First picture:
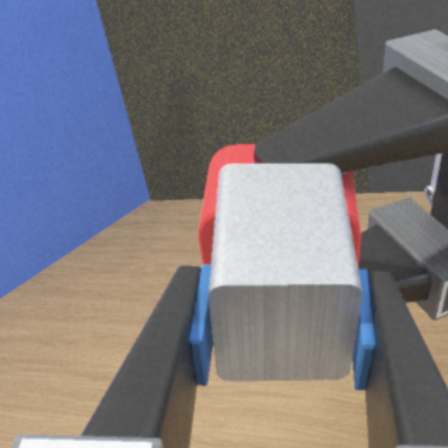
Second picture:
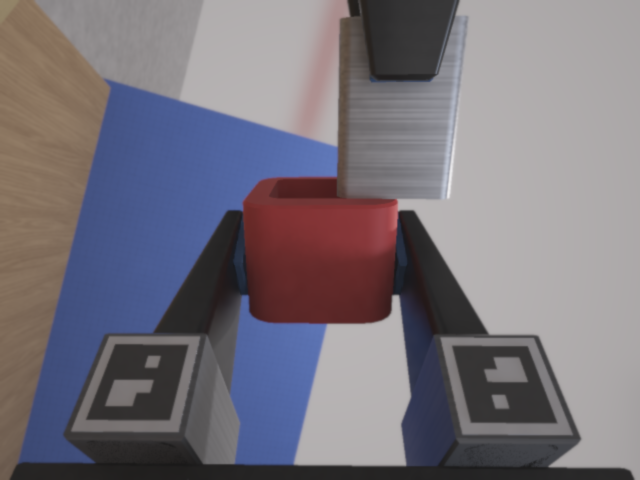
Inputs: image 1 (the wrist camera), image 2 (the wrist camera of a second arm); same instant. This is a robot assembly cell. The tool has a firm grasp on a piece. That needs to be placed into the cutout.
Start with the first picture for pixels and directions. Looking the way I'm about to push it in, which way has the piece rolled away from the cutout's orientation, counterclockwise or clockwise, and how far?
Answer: Clockwise, 3°.

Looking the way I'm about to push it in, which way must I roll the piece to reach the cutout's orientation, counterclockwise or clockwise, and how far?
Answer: Counterclockwise, 3°.

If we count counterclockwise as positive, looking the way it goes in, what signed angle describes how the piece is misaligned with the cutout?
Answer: -3°

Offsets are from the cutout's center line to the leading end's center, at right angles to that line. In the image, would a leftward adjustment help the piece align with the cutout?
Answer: Yes

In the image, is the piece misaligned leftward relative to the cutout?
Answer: No

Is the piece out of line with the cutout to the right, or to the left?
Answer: right

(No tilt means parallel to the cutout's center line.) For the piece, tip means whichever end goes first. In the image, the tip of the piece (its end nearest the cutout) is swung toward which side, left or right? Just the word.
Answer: left

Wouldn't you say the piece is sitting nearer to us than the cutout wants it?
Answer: Yes

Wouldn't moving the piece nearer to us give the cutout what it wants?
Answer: No

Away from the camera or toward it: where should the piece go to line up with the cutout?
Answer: Away from it
